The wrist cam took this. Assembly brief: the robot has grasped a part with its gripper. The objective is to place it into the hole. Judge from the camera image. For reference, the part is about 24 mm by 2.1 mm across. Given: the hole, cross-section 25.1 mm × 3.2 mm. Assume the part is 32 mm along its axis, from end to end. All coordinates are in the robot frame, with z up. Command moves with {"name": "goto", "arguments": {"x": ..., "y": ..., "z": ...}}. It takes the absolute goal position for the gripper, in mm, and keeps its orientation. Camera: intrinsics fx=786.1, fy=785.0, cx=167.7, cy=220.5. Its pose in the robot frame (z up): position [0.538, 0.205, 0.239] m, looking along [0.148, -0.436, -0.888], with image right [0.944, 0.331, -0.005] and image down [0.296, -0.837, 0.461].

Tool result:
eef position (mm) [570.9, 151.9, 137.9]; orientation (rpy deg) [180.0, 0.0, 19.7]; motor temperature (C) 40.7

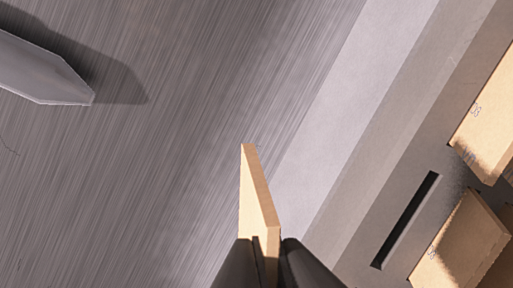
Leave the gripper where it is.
{"name": "goto", "arguments": {"x": 570.9, "y": 151.9, "z": 137.9}}

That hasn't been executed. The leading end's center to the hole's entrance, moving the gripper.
{"name": "goto", "arguments": {"x": 610.7, "y": 149.6, "z": 114.6}}
